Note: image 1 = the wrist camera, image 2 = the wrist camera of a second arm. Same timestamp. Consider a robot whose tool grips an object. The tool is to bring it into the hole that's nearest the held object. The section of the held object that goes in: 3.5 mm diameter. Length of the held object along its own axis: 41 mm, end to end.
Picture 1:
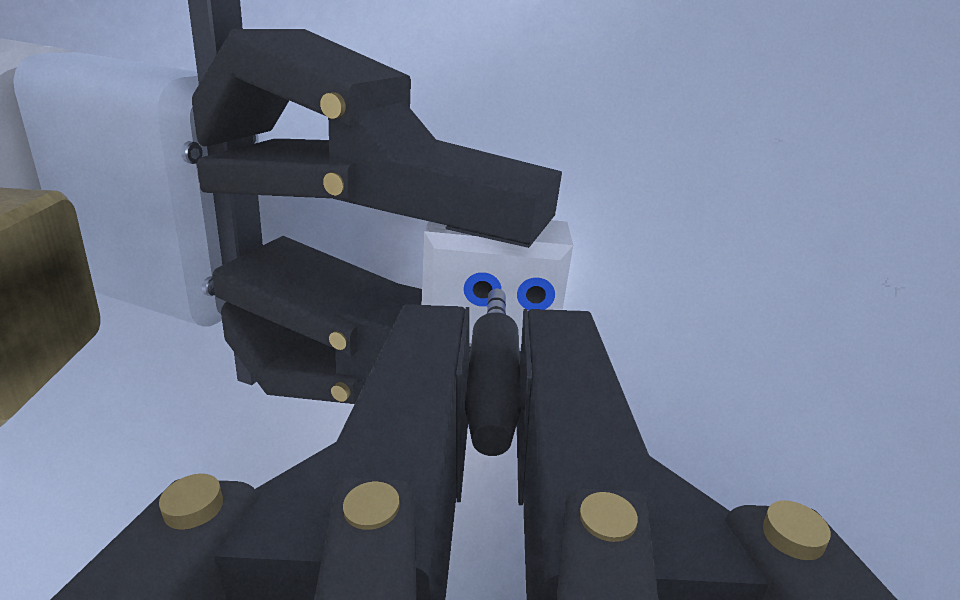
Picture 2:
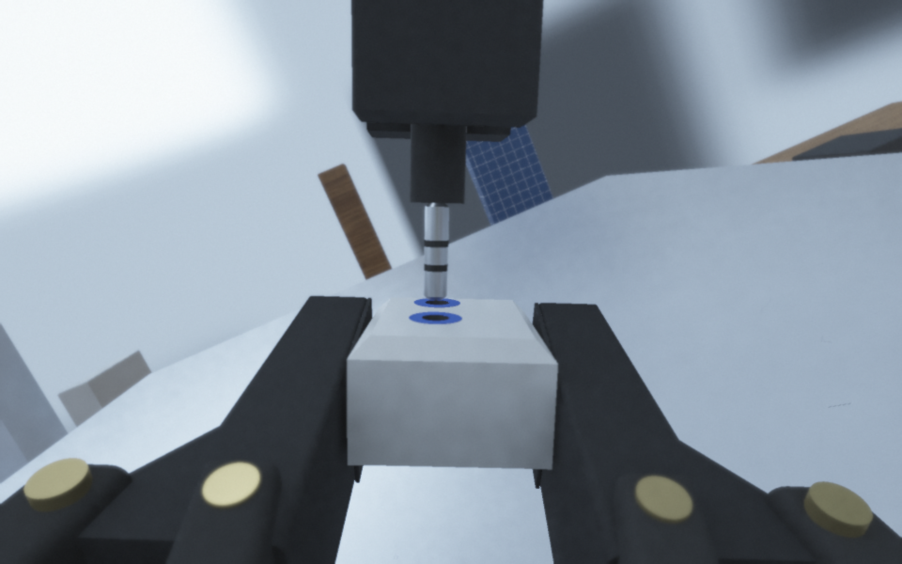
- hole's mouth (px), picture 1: (482, 289)
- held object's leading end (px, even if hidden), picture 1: (496, 295)
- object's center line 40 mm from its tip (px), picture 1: (491, 434)
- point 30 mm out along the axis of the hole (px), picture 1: (472, 378)
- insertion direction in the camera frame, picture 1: [0.05, -0.45, 0.89]
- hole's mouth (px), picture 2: (435, 317)
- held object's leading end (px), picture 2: (435, 298)
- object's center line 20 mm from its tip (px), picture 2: (438, 160)
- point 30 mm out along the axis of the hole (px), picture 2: (440, 100)
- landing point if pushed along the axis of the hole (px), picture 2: (434, 313)
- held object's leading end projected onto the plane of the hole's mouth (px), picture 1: (497, 290)

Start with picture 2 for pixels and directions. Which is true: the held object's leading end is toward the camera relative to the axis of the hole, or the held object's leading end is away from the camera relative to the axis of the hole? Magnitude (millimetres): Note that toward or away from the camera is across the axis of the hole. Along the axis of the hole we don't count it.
away, 2.9 mm

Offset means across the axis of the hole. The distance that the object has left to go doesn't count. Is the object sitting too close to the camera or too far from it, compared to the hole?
Too far

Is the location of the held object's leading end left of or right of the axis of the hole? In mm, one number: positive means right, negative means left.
-0.1
